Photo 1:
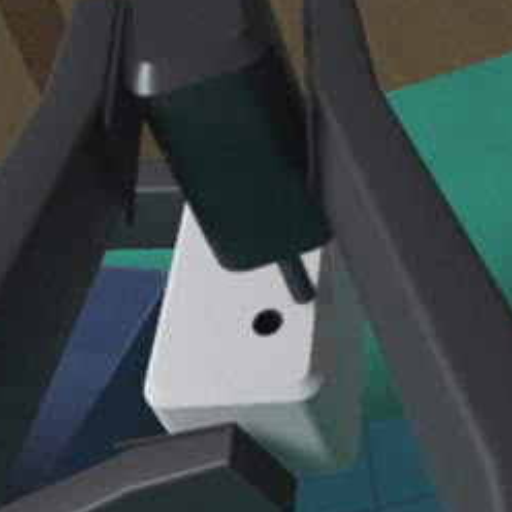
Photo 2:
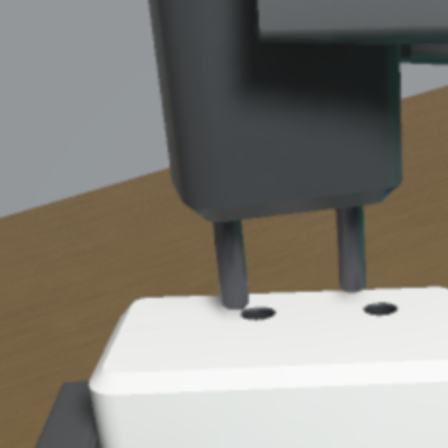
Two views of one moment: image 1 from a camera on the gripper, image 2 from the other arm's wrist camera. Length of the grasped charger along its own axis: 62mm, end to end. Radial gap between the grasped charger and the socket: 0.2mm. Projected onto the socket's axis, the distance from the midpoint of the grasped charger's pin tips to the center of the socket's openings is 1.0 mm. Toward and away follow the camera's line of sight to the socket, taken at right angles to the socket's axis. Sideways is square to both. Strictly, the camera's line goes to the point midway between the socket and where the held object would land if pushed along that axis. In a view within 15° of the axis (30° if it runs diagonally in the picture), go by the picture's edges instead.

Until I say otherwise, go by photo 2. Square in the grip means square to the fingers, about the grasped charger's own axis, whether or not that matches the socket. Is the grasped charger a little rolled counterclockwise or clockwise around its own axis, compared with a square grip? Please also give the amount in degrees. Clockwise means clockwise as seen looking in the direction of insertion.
8° counterclockwise
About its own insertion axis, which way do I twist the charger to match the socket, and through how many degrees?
Clockwise, through 16 degrees.
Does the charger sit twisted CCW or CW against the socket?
It sits twisted 16° CCW.
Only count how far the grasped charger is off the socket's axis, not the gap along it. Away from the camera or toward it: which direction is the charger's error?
Away from the camera.
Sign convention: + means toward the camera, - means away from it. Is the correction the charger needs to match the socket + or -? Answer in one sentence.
The correction is +.
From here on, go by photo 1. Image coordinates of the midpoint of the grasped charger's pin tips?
(295, 253)
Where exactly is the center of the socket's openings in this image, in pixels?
(274, 276)
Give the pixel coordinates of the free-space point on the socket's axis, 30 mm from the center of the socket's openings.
(223, 166)
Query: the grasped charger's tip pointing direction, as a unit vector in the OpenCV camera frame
[0.23, 0.73, 0.64]
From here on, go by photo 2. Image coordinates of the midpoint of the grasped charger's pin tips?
(295, 297)
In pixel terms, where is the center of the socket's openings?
(319, 311)
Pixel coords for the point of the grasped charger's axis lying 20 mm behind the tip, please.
(286, 172)
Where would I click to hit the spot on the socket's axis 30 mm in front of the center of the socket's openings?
(307, 115)
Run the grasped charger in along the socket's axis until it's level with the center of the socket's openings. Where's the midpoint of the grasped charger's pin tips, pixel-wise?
(295, 302)
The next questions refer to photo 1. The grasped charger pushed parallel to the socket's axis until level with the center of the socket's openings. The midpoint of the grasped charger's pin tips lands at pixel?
(296, 256)
